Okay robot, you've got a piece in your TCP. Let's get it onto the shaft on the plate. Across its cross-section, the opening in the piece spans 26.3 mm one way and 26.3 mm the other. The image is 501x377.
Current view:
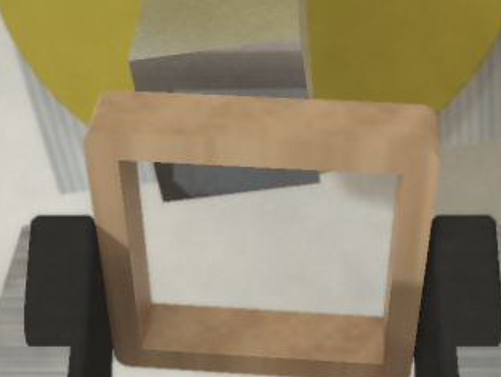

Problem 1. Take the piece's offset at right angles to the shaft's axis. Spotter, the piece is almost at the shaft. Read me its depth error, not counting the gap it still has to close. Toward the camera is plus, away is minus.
-10.0 mm
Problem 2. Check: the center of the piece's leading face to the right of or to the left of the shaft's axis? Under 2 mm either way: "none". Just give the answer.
Right
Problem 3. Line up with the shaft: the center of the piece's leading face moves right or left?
Left
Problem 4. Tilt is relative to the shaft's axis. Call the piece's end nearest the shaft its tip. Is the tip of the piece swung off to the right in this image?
Yes.
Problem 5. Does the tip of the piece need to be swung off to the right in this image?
No.
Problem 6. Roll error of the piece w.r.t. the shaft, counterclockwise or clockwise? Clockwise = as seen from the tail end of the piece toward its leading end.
Clockwise
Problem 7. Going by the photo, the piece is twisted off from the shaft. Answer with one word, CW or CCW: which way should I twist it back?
CCW
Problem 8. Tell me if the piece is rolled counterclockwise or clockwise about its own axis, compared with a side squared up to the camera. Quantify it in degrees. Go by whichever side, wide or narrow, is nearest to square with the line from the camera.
Counterclockwise, 6°
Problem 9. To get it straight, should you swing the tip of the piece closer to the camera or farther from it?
farther
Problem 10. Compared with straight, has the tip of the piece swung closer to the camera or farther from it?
closer
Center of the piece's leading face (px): (266, 223)
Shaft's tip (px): (227, 124)
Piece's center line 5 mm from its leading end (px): (262, 255)
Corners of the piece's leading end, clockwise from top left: (96, 87), (438, 103), (408, 337), (127, 319)
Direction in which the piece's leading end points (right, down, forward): [0.09, -0.66, 0.75]
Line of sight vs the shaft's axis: 30°
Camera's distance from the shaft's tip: 10.7 cm
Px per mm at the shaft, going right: 9.8
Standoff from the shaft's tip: 3.2 mm
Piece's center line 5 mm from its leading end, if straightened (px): (266, 251)
